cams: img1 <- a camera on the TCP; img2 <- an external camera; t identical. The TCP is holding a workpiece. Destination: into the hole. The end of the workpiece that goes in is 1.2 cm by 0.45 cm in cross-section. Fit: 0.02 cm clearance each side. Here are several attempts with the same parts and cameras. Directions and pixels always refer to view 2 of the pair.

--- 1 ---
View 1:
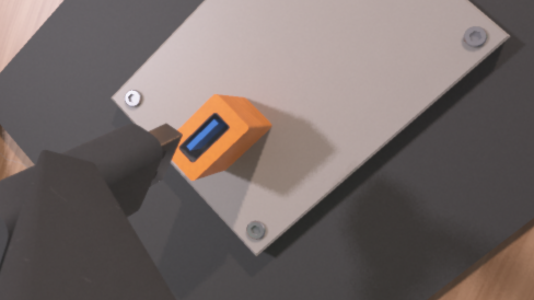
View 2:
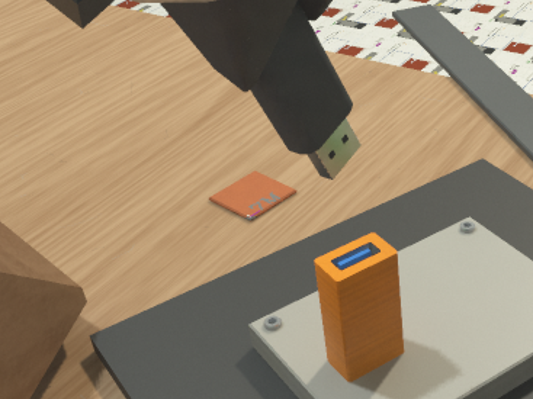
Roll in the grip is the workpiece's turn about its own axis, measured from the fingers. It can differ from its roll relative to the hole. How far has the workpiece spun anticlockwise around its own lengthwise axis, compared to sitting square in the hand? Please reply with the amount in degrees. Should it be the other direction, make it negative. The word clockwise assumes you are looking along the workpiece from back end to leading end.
2
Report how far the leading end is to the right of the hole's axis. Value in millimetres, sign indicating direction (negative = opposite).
-1.3
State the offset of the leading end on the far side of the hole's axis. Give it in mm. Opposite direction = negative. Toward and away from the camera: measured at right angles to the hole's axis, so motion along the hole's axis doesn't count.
-1.7
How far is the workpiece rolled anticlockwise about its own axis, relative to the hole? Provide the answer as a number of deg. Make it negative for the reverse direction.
15
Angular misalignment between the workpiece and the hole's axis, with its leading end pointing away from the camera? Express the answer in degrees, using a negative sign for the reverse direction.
10
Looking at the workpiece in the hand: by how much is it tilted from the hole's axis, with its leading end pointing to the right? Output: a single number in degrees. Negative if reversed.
19
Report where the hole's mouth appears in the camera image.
(355, 256)

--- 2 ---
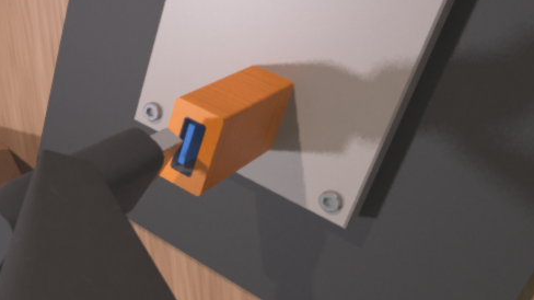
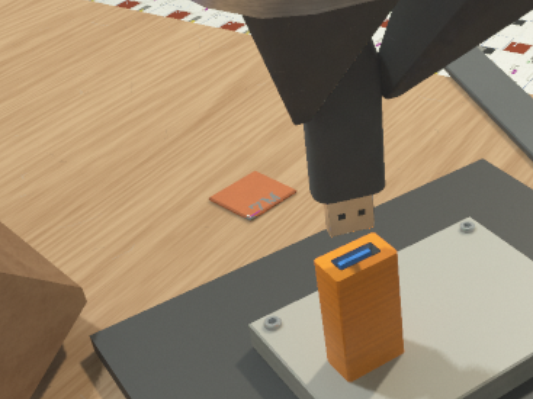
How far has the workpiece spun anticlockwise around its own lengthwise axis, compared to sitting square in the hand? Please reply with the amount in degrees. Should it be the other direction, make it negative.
-7
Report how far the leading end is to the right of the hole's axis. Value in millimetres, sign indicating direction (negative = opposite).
-0.7
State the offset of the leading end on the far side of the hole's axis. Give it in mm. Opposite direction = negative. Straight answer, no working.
1.4
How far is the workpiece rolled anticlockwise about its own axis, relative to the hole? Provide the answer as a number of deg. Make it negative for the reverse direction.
-16
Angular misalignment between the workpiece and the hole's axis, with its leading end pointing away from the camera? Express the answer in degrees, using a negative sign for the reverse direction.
0
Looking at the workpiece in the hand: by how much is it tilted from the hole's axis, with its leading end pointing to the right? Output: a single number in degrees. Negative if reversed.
-2
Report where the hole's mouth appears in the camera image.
(355, 256)

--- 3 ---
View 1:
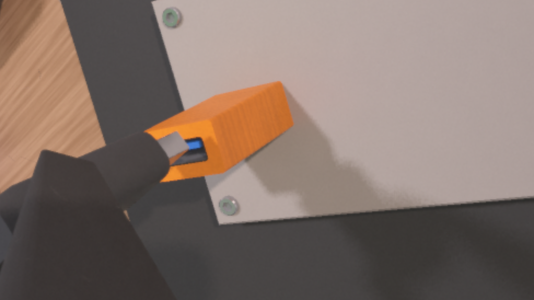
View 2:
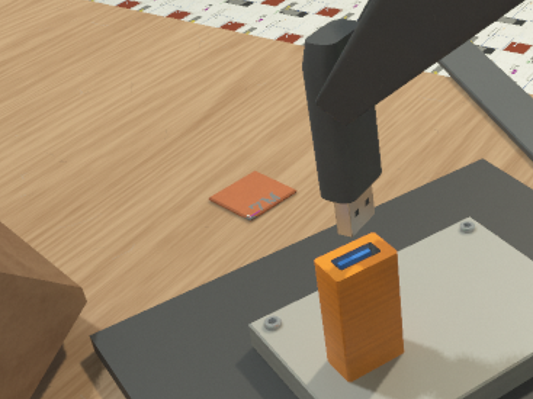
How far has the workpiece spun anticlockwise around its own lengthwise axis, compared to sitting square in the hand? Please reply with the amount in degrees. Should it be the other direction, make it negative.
-19
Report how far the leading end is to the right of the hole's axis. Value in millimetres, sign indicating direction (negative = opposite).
1.0
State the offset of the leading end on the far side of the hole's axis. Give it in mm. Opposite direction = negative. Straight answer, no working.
2.7
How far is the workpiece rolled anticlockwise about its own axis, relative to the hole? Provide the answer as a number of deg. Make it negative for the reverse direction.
26
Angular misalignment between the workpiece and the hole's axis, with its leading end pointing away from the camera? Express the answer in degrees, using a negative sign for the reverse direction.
-2
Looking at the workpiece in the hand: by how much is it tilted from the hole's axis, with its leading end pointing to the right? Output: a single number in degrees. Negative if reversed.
1
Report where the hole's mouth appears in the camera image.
(355, 256)

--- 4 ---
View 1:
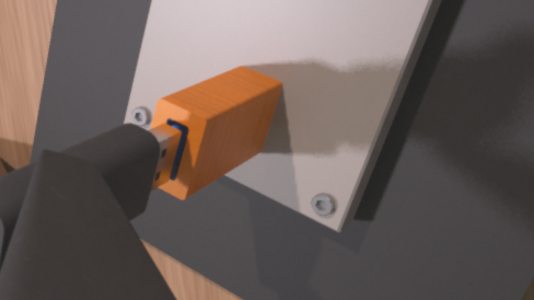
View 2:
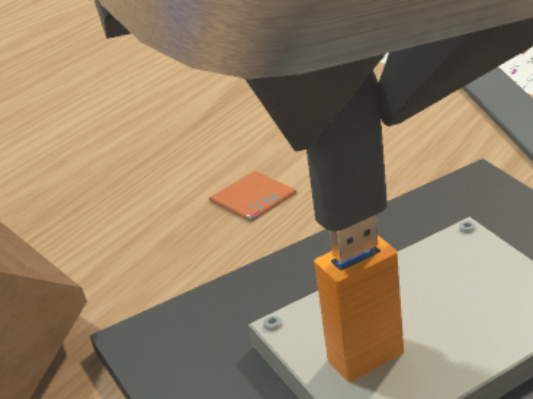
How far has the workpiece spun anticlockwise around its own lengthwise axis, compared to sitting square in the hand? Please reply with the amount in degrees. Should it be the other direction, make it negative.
11
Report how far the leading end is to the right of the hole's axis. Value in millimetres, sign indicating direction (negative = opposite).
0.0
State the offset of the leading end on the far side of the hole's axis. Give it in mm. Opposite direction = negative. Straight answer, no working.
0.0
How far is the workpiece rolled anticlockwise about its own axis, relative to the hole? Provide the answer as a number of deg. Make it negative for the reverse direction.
0
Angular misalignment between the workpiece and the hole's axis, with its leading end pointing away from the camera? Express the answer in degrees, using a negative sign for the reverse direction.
0
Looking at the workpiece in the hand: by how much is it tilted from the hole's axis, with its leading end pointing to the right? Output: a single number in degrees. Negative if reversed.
0
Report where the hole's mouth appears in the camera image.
(355, 256)

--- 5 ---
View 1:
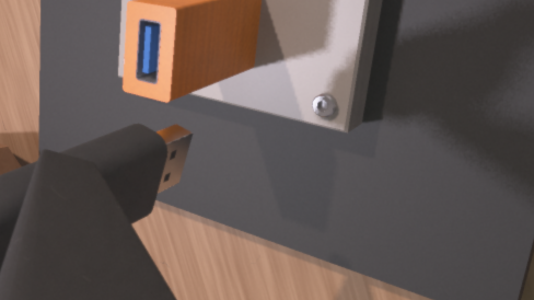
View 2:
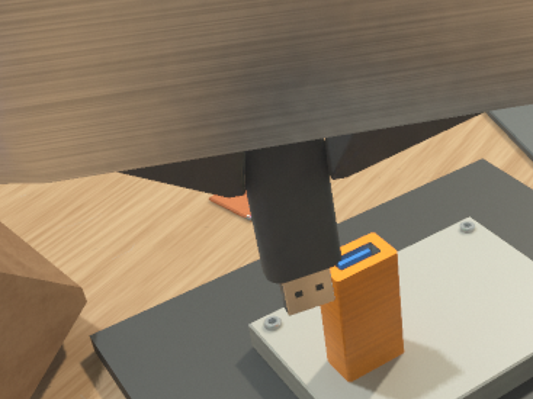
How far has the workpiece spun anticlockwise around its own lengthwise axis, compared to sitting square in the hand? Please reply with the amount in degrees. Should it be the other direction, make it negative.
9
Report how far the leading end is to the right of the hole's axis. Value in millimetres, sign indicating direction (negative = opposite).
-13.1
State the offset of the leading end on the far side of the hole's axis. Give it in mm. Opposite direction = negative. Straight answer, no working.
-17.1
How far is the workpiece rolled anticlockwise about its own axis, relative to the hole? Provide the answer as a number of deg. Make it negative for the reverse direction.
-12
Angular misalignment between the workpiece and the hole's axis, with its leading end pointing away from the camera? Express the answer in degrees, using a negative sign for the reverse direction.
-2
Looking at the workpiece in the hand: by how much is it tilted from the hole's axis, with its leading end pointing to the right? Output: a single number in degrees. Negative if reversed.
2
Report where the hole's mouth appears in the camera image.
(355, 256)
